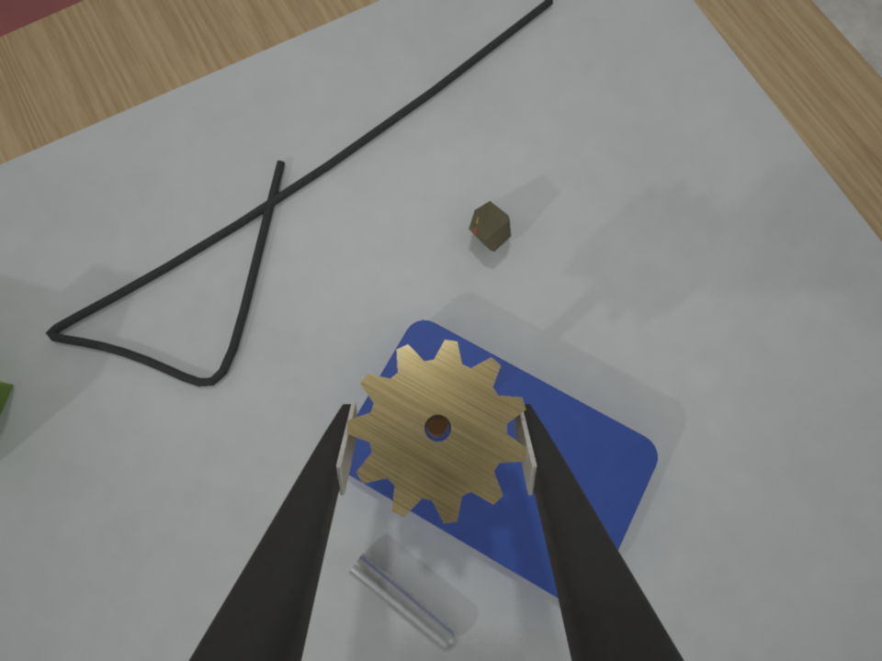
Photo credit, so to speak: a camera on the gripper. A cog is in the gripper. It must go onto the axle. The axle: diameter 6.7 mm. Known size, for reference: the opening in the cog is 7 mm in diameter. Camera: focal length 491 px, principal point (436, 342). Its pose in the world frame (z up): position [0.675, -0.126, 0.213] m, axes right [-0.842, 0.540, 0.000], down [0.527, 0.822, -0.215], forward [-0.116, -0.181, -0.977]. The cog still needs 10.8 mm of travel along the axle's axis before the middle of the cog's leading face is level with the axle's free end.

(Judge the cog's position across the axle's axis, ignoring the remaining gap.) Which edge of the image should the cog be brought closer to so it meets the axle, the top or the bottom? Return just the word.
top
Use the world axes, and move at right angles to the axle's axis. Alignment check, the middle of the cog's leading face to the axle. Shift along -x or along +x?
-x
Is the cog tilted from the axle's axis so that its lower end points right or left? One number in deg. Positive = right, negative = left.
0
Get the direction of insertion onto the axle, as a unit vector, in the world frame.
[0.00, 0.00, -1.00]
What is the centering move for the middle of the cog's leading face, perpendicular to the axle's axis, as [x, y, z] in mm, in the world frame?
[-1.2, -2.2, 0.0]
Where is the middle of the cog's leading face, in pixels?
(437, 430)
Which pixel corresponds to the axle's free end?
(437, 424)
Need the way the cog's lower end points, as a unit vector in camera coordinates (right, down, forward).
[0.00, 0.22, 0.98]
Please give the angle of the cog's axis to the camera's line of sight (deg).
2
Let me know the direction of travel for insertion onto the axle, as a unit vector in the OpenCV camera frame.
[0.00, 0.22, 0.98]
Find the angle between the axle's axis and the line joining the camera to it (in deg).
3
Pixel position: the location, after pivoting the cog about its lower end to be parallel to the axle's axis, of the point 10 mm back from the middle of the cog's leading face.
(437, 429)
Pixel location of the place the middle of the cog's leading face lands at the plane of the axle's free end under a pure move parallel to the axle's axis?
(437, 432)
